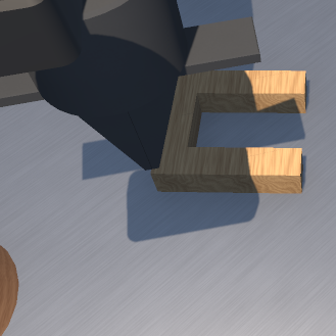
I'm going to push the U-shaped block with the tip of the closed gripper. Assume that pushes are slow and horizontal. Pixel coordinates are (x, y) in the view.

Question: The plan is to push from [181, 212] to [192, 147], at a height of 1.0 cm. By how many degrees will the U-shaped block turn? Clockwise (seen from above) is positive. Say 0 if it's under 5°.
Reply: 13
